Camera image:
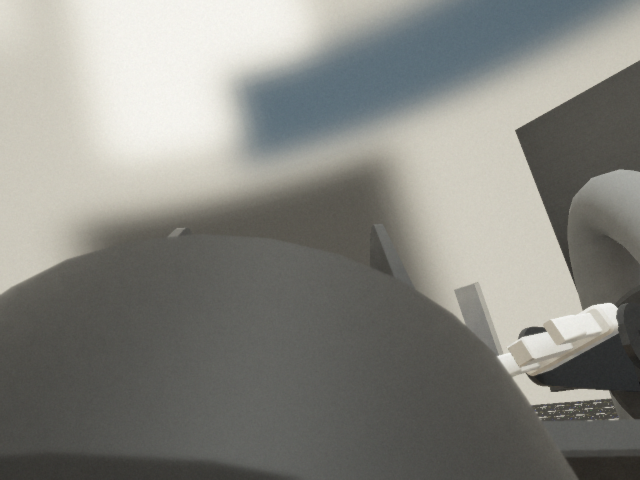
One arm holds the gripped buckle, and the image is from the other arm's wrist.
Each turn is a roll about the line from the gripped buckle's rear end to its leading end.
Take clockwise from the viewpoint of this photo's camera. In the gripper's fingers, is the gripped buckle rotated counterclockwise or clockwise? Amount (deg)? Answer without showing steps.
Counterclockwise, 17 degrees
